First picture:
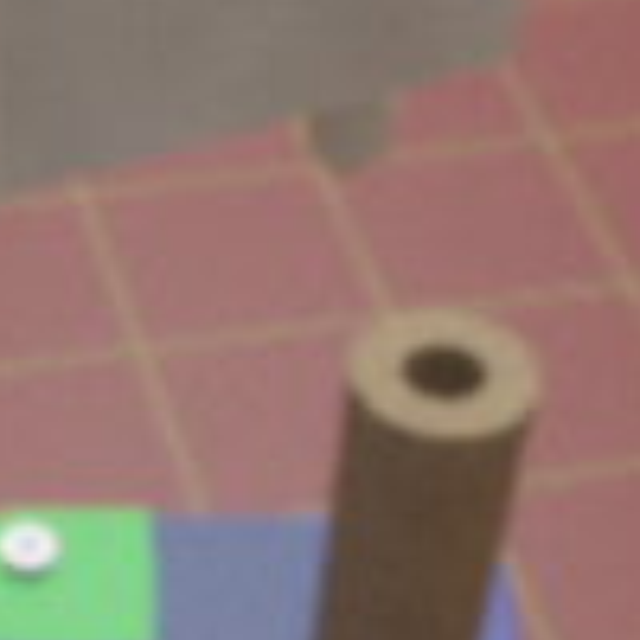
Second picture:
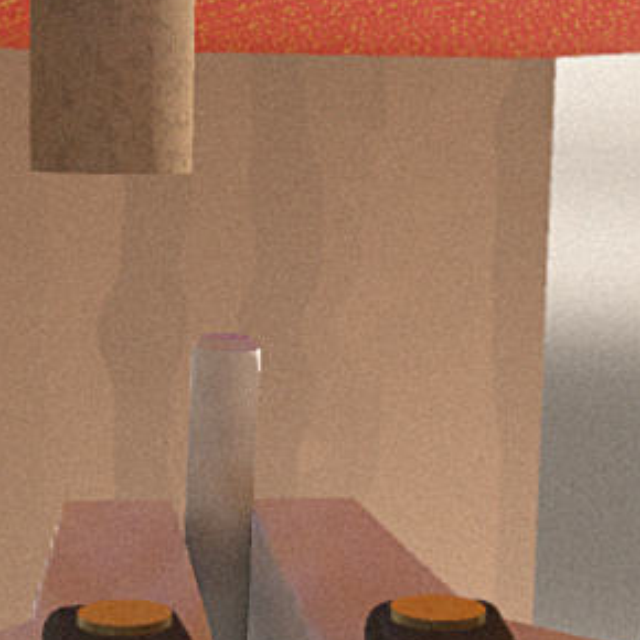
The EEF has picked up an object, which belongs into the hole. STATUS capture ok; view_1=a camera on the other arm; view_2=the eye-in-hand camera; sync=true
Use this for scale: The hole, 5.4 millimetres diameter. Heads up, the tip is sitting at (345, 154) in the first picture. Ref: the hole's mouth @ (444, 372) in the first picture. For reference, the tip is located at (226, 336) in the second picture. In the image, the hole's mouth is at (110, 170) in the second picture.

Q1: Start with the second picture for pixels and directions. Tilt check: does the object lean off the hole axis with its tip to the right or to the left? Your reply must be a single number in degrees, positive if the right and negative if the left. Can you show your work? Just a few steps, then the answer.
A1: Tip at (226, 336)
20 mm back along its center line: (214, 618)
If it were straight, that would be at (221, 619)
The difference has a component of 6.9 px to the left
At about 14.29 px/mm, that's 6.9 / 14.29 = 0.5 mm
Its back end leans asin(0.5 / 20) = 1° that way, so its tip points to the right
Answer: 1
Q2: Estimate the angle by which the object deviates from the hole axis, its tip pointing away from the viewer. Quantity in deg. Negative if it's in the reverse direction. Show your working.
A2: Tip at (226, 336)
20 mm back along its center line: (214, 618)
If it were straight, that would be at (221, 619)
The difference has a component of 0.7 px away from the viewer
At about 4.21 px/mm, that's 0.7 / 4.21 = 0.2 mm
Its back end leans asin(0.2 / 20) = 1° that way, so its tip points toward the viewer
Answer: -1
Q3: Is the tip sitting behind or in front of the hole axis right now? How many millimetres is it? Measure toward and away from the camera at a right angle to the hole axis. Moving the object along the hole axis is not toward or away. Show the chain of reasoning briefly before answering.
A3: The second picture: tip at (226, 336), hole at (110, 170)
The first picture: tip at (345, 154), hole at (444, 372)
Let g be the gap along the axis, d the offset away from the second picture's camera, and s the offset to the right in the second picture
s ≈ 8.2 mm
In the second picture it looks 11.2 mm out along the axis: 1.0 g - 0.04 d = 11.2
In the first picture it looks -7.8 mm across the axis (right is positive): 0.8 d - 0.6 s = -7.8
Solving: g = 11.1 mm, d = -3.6 mm
Answer: 3.6 mm in front
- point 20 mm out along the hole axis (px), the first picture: (497, 79)
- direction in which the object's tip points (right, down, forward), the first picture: [-0.03, 0.61, 0.79]
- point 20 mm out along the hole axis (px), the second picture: (107, 452)
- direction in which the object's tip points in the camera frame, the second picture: [0.04, -0.99, -0.13]
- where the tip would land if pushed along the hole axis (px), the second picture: (229, 174)
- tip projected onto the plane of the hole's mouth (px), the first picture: (325, 308)
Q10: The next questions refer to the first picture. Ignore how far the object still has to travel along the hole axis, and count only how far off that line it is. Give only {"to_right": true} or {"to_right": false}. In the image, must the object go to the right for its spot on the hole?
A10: {"to_right": true}
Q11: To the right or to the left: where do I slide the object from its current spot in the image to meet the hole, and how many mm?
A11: To the right, 7.7 mm
